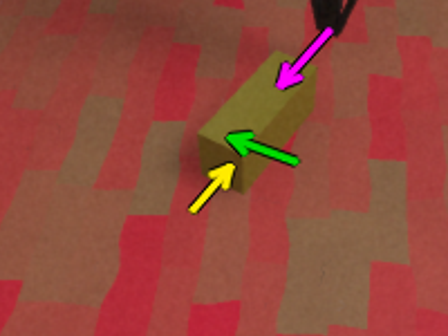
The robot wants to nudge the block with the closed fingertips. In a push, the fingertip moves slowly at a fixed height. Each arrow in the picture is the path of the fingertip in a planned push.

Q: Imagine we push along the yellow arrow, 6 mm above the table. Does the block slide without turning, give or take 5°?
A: Yes.
